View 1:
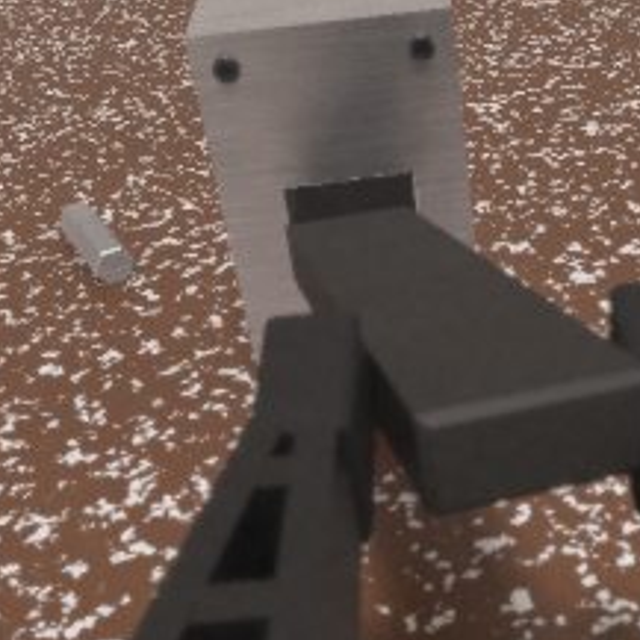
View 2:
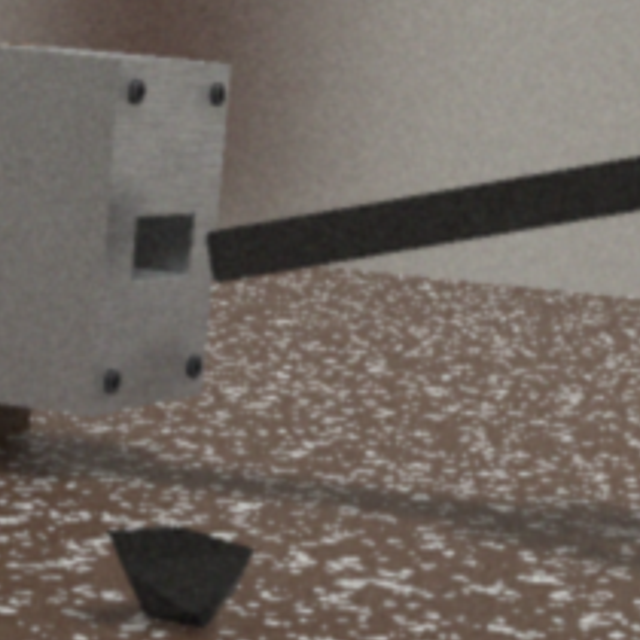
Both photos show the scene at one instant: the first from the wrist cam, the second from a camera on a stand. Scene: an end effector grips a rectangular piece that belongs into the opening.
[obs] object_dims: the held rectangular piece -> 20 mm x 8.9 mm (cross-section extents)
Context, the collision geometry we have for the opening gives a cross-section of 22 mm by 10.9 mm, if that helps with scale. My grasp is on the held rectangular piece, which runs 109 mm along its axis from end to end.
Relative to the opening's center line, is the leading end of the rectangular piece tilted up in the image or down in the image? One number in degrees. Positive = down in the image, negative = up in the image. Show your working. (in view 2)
Leading end at [223, 256]
50 mm back along its center line: [506, 206]
If it were straight, that would be at [496, 290]
The difference has a component of 85.1 px up in the image
At about 6.03 px/mm, that's 85.1 / 6.03 = 14.1 mm
Its back end leans asin(14.1 / 50) = 16° that way, so its leading end points down in the image
Final answer: 16
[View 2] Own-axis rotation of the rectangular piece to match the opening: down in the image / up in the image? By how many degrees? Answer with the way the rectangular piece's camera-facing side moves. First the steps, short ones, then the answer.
Across its leading end, its midline runs from [220, 235] to [226, 276]
Matched to the opening, that would run from [220, 235] to [226, 276]
So it's rolled about 0°
Final answer: 0°
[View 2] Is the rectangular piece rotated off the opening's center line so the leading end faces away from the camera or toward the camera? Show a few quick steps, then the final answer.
If it were straight, the rectangular piece would be seen about 65° from end-on
It's seen about 74° from end-on
Its back end leans 74 - 65 = 9° away from the camera, so its leading end points toward the camera
Final answer: Toward
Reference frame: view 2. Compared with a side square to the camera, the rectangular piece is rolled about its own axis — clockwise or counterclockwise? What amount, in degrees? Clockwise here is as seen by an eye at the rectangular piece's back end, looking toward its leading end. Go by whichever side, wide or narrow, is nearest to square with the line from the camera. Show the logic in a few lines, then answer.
Across its leading end, its midline runs from [220, 235] to [226, 276]
Square to the camera, that would run from [219, 235] to [226, 276]
So it's rolled about 0°
Final answer: 0°
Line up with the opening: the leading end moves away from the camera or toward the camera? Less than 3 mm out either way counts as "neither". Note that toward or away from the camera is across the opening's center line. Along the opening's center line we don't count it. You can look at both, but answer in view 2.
neither
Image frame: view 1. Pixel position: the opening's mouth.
[352, 210]
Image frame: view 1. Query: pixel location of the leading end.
[349, 241]
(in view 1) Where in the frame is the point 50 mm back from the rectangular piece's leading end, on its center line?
[407, 302]
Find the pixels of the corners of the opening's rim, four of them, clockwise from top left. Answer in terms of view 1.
[282, 189], [412, 173], [419, 231], [293, 247]
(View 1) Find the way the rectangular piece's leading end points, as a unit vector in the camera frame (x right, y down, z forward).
[-0.25, -0.27, 0.93]
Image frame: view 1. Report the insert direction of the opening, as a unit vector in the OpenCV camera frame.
[-0.11, -0.54, 0.83]
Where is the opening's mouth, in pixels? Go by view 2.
[163, 247]
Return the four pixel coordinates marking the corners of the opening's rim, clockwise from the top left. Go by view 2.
[137, 218], [194, 214], [189, 275], [131, 281]
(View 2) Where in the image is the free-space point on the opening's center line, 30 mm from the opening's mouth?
[321, 267]
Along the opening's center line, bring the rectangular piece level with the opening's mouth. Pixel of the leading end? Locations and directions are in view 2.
[162, 248]
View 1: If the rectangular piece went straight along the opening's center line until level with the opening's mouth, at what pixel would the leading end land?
[348, 211]
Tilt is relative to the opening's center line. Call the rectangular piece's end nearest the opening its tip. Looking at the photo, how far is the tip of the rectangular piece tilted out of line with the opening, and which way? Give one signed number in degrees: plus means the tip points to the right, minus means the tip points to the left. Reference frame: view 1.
-8°
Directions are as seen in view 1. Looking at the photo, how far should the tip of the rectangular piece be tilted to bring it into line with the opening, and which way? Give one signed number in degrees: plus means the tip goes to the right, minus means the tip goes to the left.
8°
